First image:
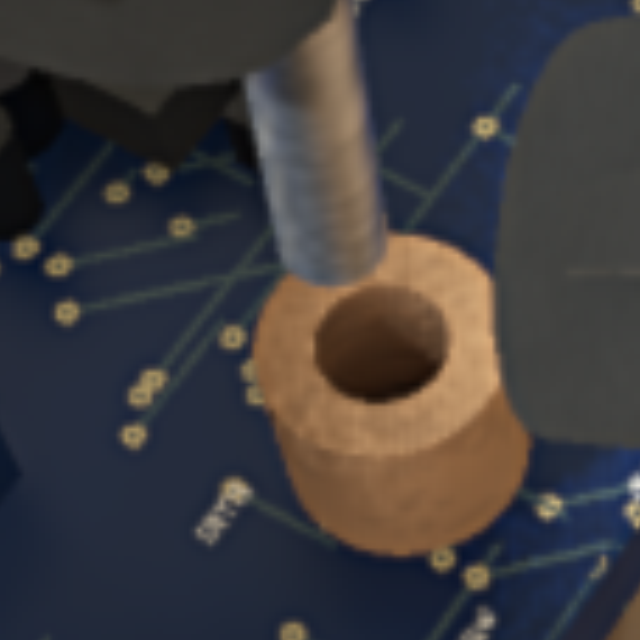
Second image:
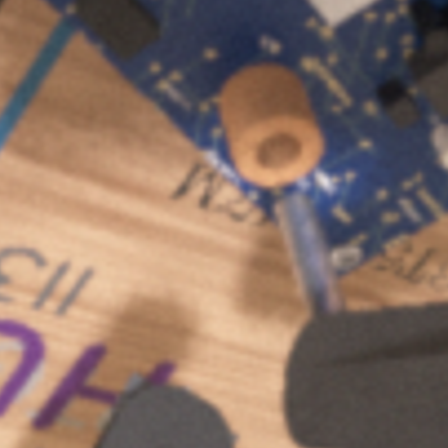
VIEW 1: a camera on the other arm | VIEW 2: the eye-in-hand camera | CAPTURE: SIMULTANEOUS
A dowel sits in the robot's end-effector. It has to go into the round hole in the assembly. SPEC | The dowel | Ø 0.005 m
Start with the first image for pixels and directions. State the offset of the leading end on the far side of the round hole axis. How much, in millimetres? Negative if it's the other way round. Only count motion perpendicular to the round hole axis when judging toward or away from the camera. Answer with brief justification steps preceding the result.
The first image: leading end at (334, 244), round hole at (382, 343)
The second image: leading end at (293, 205), round hole at (278, 151)
Let g be the gap along the axis, d the offset away from the first image's camera, and s the offset to the right in the first image
s ≈ -0.9 mm
In the first image it looks 5.0 mm out along the axis: 0.47 g + 0.88 d + 0.01 s = 5.0
In the second image it looks 7.2 mm out along the axis: 0.68 g + 0.29 d + 0.67 s = 7.2
Solving: g = 11.7 mm, d = -0.6 mm
=> -0.6
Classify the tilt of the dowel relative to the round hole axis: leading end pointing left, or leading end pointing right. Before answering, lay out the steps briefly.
Leading end at (334, 244)
10 mm back along its center line: (313, 127)
If it were straight, that would be at (303, 133)
The difference has a component of 11.3 px right
At about 23.62 px/mm, that's 11.3 / 23.62 = 0.5 mm
Its rear end leans asin(0.5 / 10) = 3° that way, so its leading end points left
=> Left
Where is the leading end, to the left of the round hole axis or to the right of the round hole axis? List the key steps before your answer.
Leading end at (334, 244), round hole at (382, 343)
Gap along the axis ≈ 11.8 mm
Pushed straight in, it lands at (366, 360)
Its miss has a component of 19.8 px left
Scale that way ≈ 20.9 px/mm
Offset = 19.8 / 20.9 = 0.9 mm
=> Left
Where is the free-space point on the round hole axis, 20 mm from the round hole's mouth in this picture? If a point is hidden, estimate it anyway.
(327, 136)
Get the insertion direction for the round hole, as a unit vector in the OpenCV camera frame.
[-0.09, 0.48, 0.87]
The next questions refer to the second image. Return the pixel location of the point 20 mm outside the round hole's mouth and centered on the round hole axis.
(311, 255)
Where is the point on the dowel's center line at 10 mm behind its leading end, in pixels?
(311, 262)
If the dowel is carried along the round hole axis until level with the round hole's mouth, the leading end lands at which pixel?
(275, 146)
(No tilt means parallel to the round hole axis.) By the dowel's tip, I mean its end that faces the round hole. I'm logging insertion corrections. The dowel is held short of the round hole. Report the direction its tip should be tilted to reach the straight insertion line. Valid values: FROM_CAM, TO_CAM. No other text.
FROM_CAM
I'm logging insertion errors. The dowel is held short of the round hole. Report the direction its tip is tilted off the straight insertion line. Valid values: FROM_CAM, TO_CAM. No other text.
TO_CAM
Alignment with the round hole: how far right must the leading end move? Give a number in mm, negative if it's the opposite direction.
0.2
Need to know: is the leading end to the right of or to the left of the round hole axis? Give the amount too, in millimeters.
0.2 mm left
